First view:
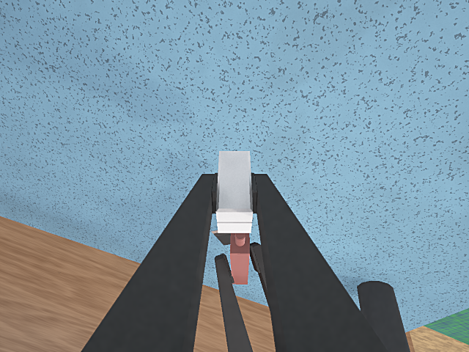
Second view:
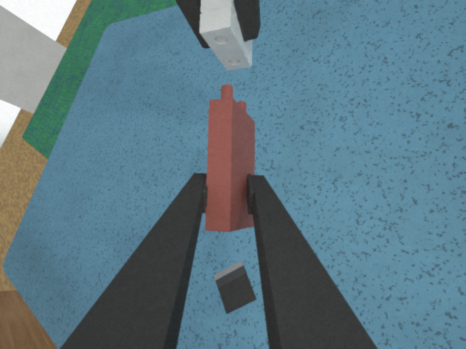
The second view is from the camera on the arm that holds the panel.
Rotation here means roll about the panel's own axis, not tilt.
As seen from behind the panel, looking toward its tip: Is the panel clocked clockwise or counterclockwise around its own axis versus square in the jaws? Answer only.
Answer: Counterclockwise
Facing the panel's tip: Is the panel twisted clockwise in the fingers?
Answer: Yes
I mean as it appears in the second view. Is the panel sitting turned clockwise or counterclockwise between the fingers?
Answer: Counterclockwise
